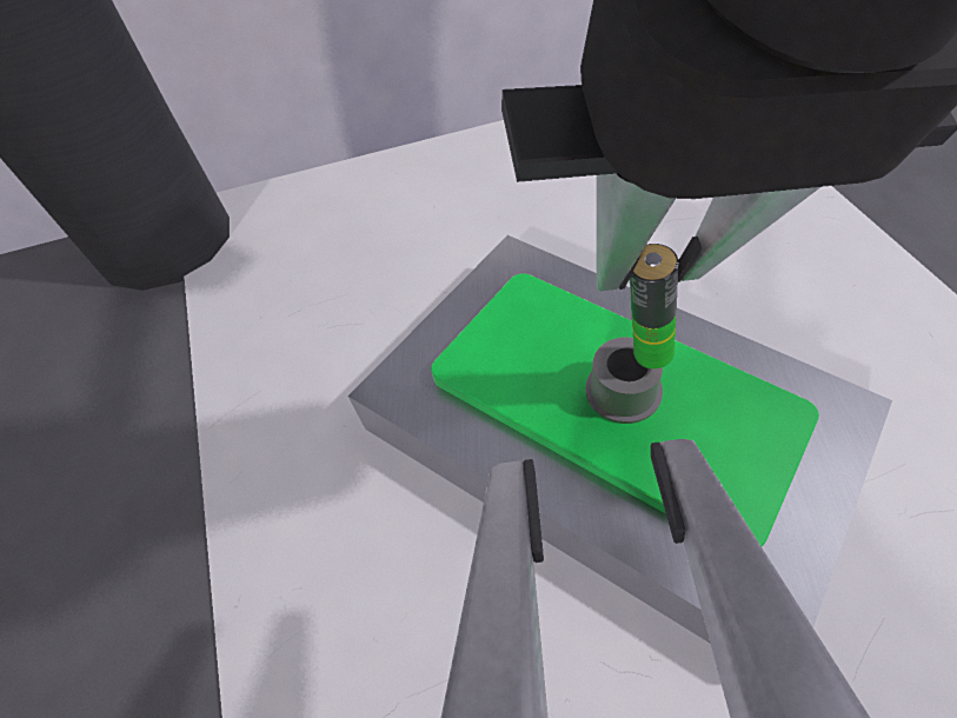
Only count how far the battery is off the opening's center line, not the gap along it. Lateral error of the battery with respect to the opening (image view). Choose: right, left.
Right
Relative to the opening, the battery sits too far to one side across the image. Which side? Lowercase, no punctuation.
right
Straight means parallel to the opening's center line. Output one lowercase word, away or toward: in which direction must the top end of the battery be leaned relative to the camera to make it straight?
away
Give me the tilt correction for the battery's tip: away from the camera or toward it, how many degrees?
Toward the camera, 7°
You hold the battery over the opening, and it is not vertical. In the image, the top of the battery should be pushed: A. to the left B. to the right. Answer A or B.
B
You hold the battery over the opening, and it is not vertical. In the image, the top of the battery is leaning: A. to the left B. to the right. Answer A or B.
A
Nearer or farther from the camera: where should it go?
nearer
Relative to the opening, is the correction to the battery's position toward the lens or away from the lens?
Toward the lens
